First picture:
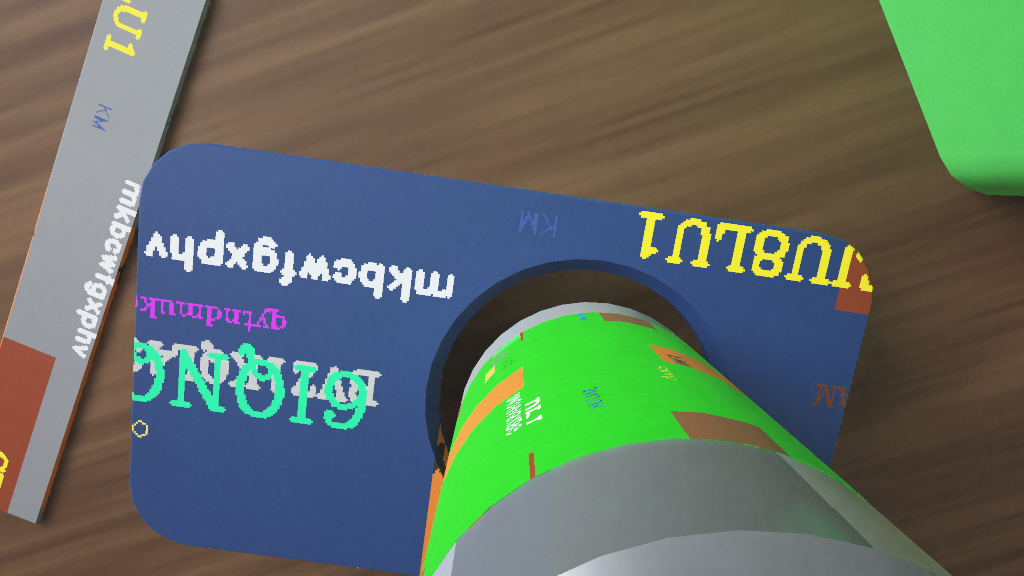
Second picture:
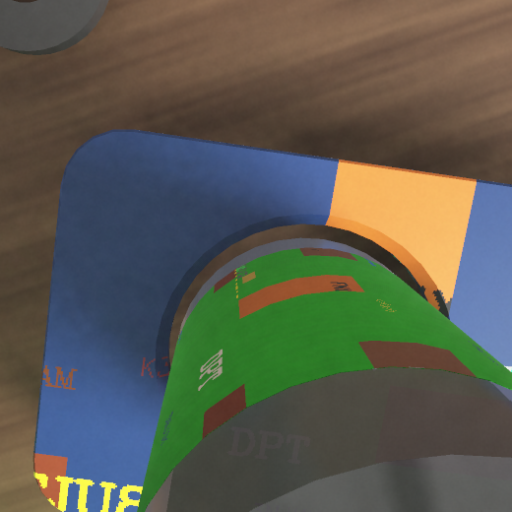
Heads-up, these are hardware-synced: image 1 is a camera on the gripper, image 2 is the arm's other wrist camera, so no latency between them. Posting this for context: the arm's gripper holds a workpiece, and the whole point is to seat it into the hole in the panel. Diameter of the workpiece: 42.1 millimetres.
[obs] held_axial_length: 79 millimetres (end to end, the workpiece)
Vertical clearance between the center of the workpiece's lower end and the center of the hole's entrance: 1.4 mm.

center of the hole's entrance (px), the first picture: [577, 410]
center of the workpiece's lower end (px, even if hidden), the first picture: [584, 422]
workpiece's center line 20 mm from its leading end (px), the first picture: [603, 481]
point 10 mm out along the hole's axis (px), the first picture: [584, 436]
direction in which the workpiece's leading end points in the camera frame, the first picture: [0.00, -0.16, 0.99]
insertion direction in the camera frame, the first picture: [0.01, -0.17, 0.99]
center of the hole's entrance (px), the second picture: [304, 362]
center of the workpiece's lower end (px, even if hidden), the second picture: [300, 357]
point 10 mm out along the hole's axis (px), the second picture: [314, 387]
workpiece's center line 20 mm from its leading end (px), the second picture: [318, 414]
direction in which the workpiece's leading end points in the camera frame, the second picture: [0.00, -0.16, 0.99]
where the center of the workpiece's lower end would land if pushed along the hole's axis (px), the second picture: [299, 354]
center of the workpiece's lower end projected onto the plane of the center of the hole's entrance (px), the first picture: [583, 419]
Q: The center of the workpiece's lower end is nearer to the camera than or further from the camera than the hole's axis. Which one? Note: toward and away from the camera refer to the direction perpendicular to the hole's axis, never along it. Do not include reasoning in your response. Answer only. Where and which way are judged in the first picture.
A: further
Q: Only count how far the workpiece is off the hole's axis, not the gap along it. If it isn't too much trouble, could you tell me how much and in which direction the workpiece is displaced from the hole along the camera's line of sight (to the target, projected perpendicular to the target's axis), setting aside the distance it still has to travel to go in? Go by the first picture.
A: 2 mm away from the camera
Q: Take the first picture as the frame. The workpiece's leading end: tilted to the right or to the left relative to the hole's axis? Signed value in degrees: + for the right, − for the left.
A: -0.5
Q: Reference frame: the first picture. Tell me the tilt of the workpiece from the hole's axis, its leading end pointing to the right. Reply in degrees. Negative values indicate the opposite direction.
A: -0.5
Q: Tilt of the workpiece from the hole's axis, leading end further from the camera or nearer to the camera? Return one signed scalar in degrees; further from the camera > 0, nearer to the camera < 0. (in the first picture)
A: 0.5
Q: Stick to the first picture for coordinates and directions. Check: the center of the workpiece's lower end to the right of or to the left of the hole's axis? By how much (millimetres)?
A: 1 mm right
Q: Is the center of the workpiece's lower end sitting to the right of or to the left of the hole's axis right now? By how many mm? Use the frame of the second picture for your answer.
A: 0 mm
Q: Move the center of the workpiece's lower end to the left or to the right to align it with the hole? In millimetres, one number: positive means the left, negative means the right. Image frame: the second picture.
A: 0
